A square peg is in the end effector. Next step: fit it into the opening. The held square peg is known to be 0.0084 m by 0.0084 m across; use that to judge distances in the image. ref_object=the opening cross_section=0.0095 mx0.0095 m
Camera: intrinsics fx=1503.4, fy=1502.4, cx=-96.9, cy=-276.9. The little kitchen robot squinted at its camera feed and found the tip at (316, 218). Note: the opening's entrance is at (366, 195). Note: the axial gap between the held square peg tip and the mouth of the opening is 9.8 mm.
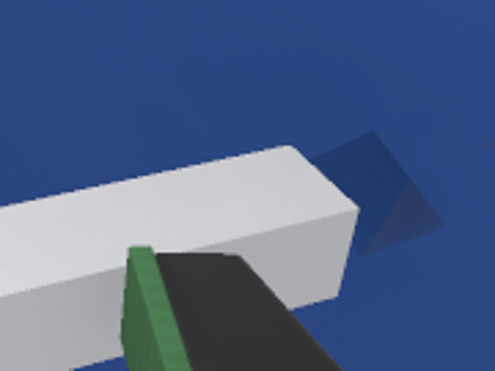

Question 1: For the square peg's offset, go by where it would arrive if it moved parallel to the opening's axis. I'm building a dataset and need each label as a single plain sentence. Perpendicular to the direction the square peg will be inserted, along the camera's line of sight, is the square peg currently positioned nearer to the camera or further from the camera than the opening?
It is positioned nearer to the camera.
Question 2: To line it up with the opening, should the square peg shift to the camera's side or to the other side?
the other side
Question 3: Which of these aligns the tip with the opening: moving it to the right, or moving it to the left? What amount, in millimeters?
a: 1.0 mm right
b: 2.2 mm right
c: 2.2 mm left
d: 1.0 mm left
b
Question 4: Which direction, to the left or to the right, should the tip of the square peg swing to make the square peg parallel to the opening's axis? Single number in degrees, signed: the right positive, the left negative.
-29
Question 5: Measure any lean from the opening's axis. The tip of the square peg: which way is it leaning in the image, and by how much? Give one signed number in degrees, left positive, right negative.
-29°
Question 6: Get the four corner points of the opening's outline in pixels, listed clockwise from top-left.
(292, 166), (373, 130), (445, 225), (360, 258)
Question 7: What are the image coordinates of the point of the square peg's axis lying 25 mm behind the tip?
(48, 284)
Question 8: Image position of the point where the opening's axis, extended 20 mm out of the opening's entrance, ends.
(270, 338)
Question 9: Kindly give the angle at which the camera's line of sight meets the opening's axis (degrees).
41°
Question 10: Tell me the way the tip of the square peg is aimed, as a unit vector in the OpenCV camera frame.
[0.90, -0.05, 0.43]
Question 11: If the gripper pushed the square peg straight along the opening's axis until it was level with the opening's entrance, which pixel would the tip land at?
(361, 154)
